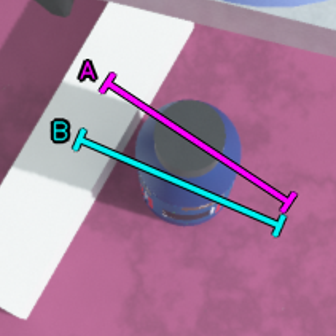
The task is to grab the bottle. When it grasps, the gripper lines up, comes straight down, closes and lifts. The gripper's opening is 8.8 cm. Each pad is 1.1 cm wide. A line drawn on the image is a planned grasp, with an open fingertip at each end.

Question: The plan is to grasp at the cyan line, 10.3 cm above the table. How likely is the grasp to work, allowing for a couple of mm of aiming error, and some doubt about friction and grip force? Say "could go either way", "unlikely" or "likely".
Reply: unlikely
